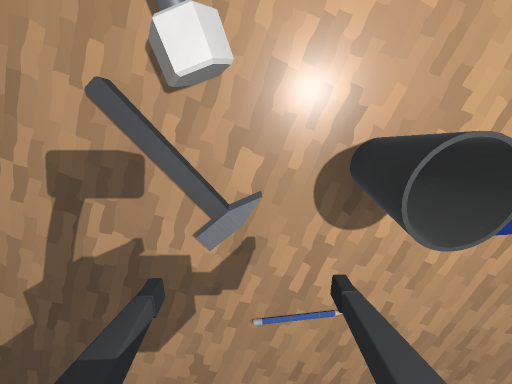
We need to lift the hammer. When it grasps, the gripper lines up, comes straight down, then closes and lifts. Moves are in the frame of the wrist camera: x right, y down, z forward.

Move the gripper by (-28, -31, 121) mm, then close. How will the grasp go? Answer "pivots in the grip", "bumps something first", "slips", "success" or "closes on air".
success
